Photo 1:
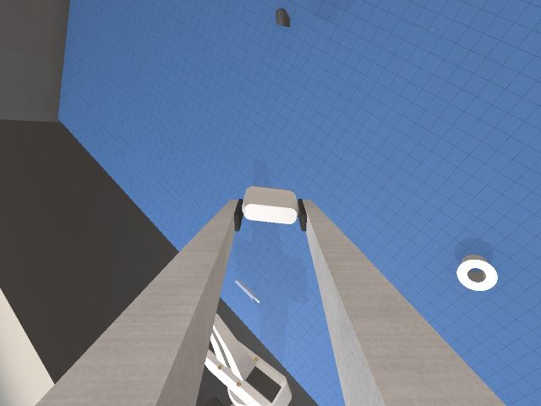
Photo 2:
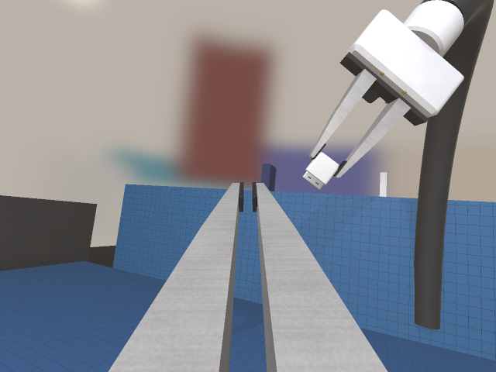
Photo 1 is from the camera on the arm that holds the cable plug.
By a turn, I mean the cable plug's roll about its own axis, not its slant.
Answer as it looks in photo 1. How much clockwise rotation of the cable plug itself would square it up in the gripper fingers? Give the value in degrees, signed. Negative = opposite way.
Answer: -7

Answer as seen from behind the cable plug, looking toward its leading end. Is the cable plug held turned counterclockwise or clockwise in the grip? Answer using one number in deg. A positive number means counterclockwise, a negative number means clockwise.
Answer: -7
